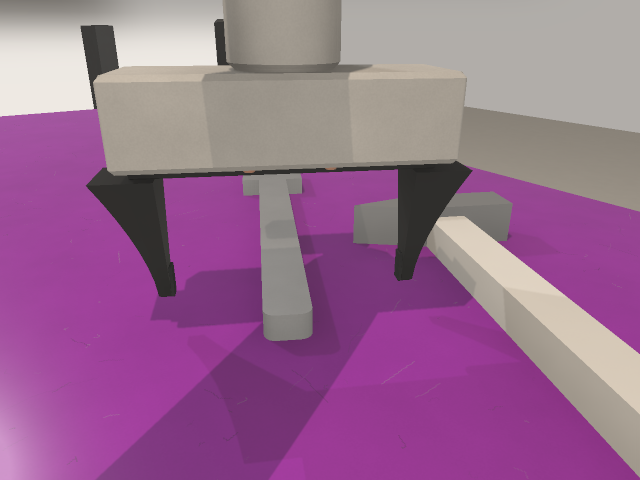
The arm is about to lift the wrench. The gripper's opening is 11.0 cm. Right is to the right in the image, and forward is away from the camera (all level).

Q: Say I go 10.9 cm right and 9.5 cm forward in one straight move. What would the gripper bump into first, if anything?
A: The hammer
